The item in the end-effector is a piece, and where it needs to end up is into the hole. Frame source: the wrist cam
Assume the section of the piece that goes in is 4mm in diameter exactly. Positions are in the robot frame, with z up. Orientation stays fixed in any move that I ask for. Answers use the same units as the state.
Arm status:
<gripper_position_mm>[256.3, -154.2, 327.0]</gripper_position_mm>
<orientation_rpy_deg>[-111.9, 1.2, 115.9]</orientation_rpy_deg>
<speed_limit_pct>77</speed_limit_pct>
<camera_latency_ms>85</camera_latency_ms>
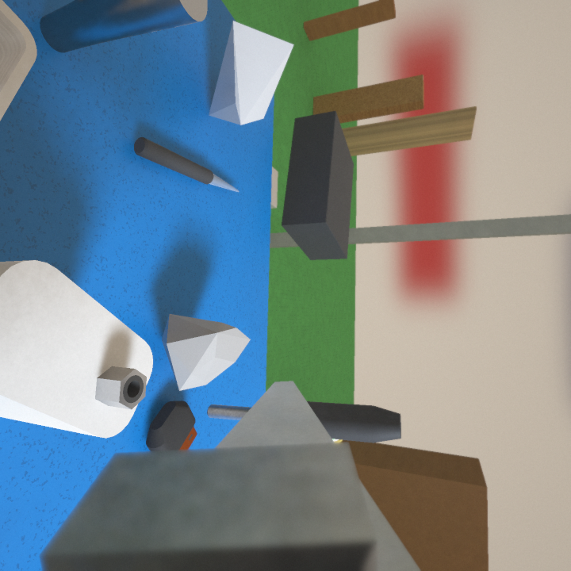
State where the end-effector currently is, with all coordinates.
[256.3, -154.2, 327.0]

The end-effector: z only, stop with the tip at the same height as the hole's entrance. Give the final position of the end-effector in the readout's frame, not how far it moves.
[256.3, -154.2, 317.3]

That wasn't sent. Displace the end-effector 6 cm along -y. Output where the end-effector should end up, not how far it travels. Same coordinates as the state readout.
[256.3, -214.2, 327.0]
